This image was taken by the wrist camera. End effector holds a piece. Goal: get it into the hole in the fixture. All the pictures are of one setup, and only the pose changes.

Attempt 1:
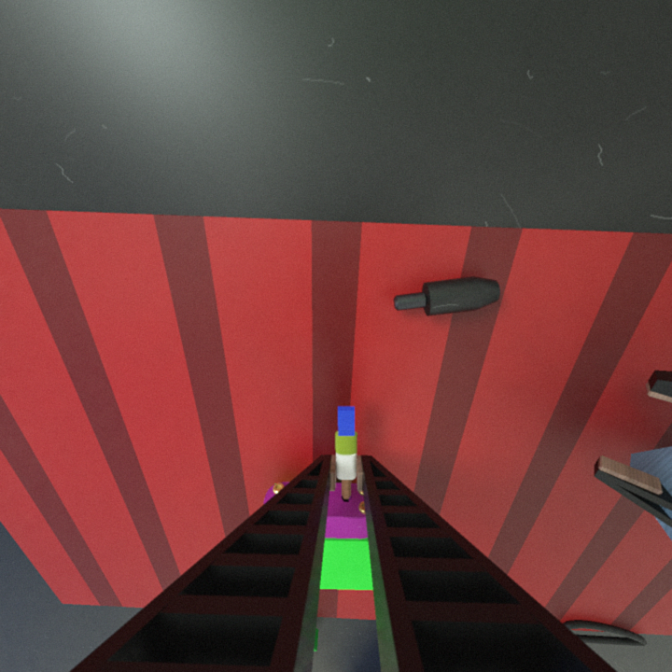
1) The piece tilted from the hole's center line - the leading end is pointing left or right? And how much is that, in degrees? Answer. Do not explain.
0°

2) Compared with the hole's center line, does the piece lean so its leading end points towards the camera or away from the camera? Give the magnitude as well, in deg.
0°

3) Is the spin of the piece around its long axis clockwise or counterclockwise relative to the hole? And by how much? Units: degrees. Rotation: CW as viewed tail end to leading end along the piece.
0°
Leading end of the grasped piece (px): [346, 495]

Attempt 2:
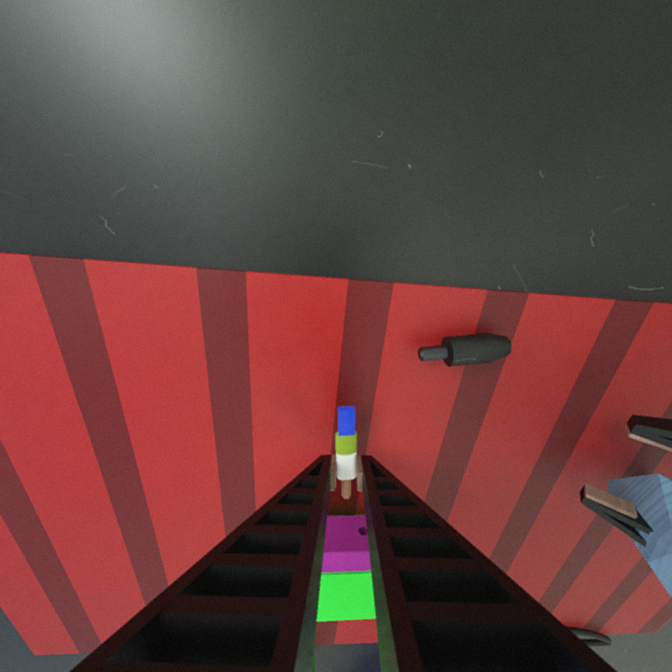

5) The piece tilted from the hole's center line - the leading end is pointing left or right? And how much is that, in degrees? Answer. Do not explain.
3° right

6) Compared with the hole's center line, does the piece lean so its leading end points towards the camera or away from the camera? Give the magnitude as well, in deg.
2° away

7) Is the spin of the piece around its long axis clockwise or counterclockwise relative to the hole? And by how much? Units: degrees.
1° counterclockwise
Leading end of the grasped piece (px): [346, 495]

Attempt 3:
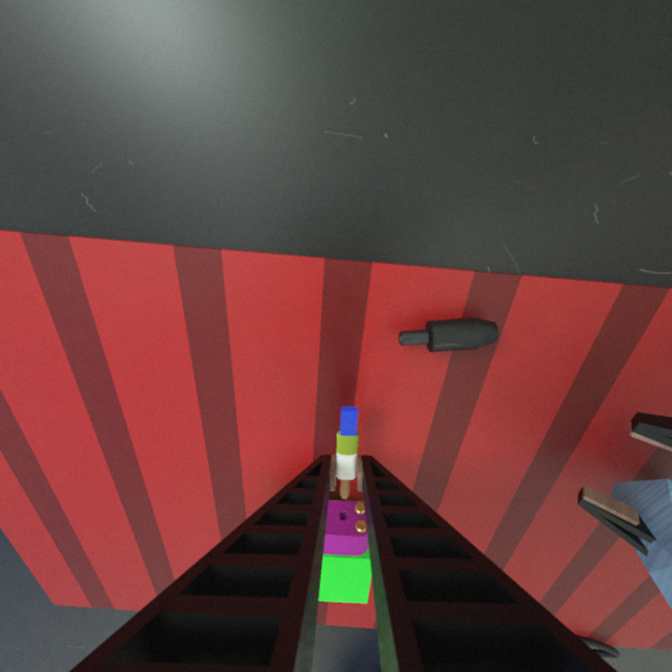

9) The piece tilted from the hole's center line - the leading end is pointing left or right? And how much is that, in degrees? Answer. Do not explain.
0°

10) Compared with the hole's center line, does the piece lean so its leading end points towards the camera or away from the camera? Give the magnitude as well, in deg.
0°

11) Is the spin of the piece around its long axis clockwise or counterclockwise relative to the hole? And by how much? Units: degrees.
0°
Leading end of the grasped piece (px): [344, 495]

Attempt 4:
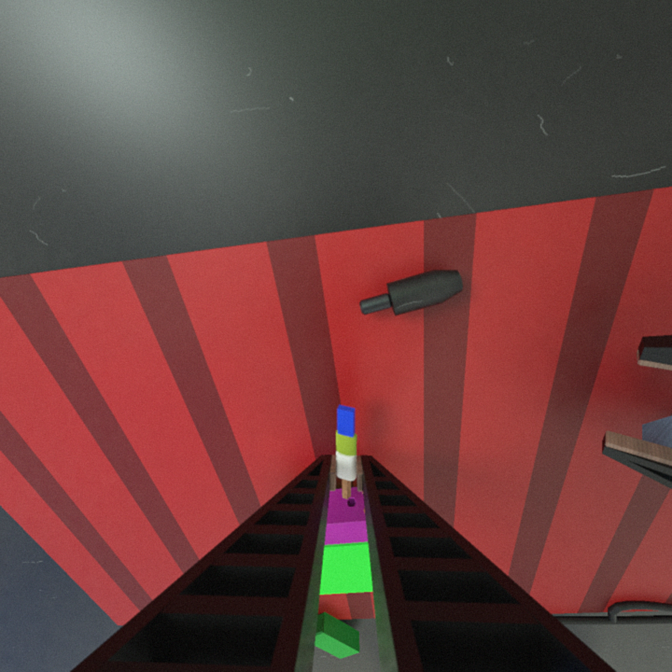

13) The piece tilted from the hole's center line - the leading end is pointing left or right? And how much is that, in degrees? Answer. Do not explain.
9° left

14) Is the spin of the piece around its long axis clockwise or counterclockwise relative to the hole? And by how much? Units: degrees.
18° clockwise
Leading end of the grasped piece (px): [346, 495]

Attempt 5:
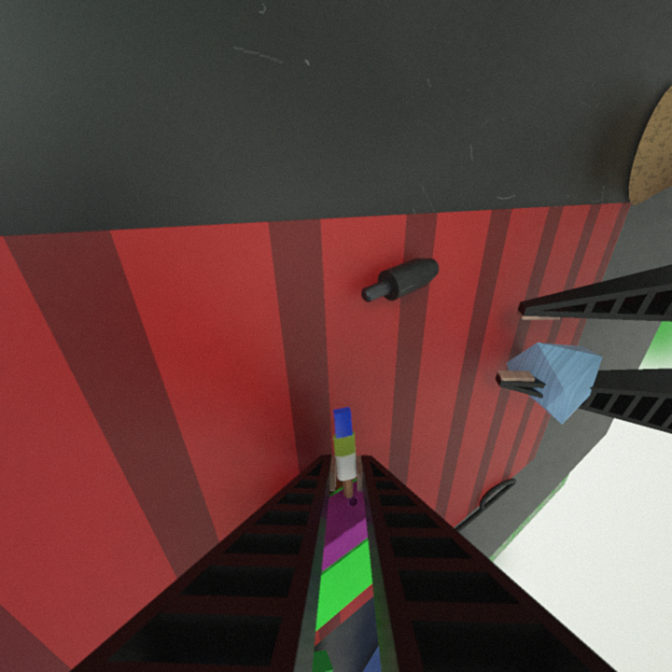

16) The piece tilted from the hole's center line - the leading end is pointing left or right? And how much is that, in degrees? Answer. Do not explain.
0°

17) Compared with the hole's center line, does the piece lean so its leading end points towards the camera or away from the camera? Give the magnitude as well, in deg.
0°

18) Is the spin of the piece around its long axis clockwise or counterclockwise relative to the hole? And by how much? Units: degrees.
20° clockwise
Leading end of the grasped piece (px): [348, 494]

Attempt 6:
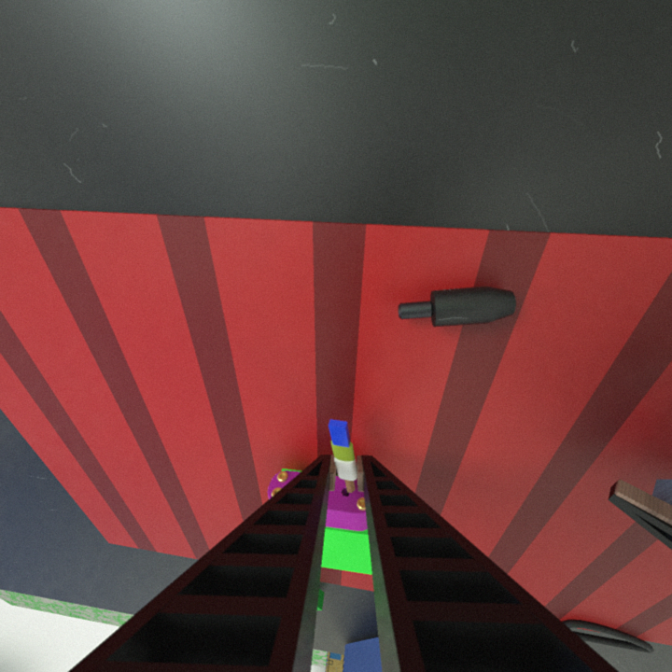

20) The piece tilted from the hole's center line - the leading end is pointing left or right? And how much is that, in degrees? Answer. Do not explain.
6° right

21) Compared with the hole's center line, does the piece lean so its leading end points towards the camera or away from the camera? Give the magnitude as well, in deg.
6° away

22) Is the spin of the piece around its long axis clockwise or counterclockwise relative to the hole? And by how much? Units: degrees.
8° clockwise
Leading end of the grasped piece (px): [350, 488]

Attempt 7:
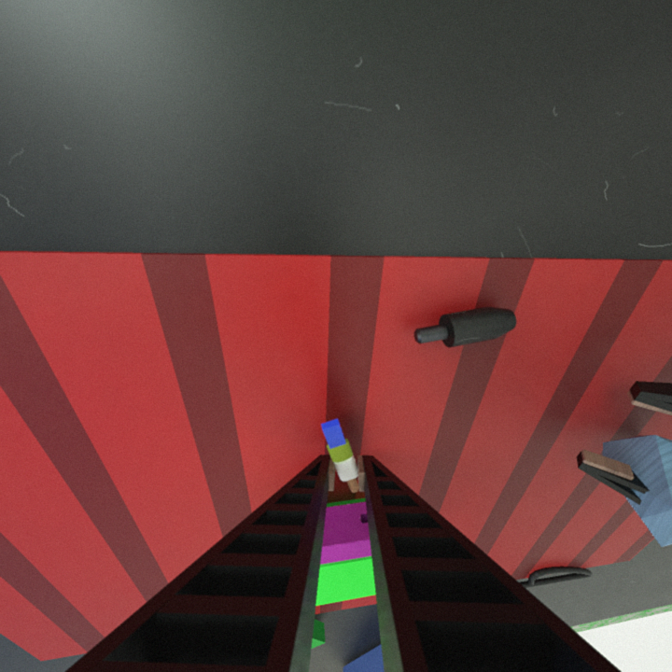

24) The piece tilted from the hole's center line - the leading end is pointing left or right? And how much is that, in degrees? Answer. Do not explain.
11° right

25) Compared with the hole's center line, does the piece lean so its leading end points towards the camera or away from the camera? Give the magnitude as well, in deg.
9° away

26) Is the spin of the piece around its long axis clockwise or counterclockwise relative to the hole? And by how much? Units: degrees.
3° counterclockwise
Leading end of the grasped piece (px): [354, 488]

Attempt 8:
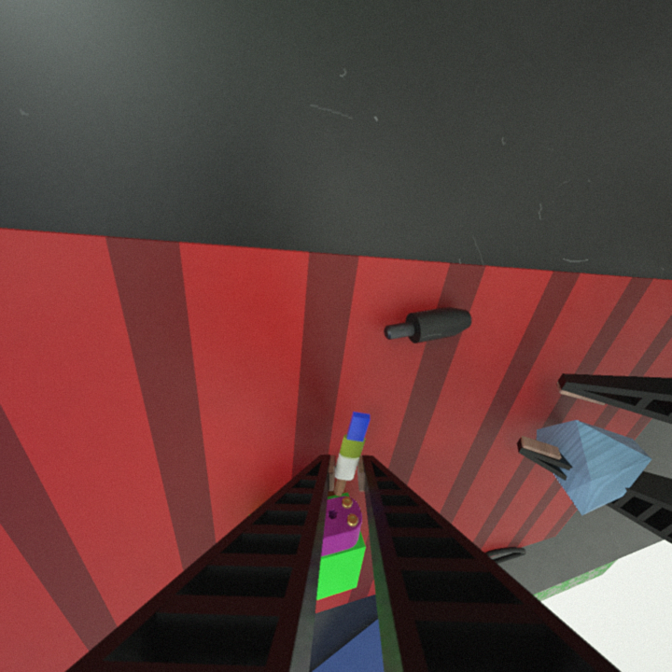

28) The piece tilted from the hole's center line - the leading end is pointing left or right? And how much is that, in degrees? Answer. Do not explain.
6° left

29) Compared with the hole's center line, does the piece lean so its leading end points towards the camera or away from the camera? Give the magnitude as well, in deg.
2° away

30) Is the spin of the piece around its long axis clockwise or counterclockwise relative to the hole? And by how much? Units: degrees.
17° clockwise
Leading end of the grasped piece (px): [338, 492]
